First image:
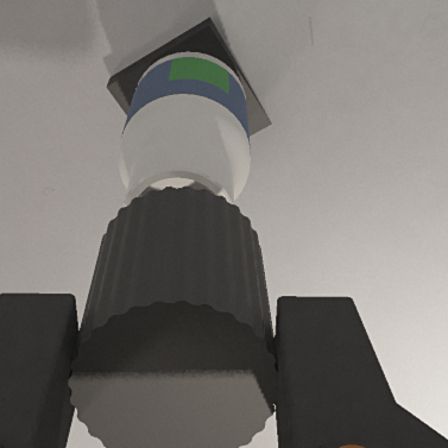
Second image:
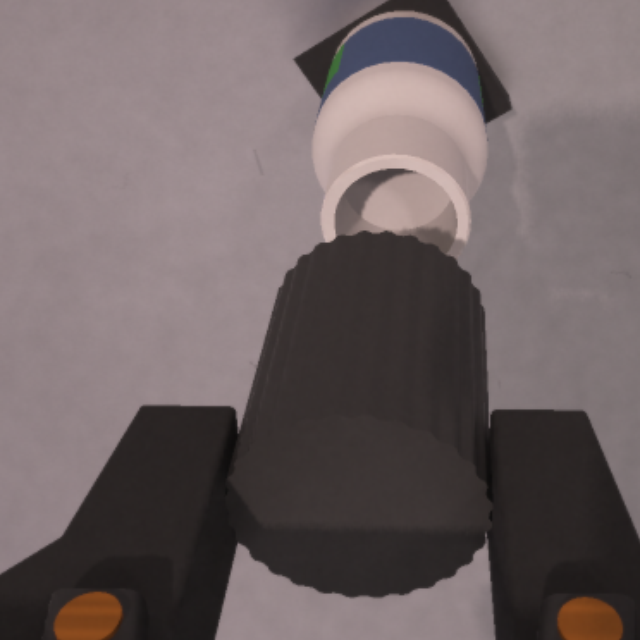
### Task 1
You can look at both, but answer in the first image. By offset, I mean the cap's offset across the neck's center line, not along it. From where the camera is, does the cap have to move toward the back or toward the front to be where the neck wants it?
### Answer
back
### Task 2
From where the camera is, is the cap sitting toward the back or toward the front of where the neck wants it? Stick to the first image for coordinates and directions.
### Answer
front
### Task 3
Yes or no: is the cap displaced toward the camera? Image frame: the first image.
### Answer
Yes
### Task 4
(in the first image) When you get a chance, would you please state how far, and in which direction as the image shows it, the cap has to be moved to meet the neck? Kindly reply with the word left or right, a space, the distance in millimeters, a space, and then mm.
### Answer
left 1 mm
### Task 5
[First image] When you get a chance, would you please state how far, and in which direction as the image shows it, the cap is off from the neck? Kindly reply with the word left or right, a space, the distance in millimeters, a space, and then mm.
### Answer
right 1 mm
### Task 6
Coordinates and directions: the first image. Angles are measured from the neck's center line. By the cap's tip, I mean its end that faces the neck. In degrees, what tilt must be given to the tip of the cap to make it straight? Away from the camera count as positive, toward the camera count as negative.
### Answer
-3°
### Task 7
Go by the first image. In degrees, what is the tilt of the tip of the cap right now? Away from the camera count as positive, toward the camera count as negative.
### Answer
+3°
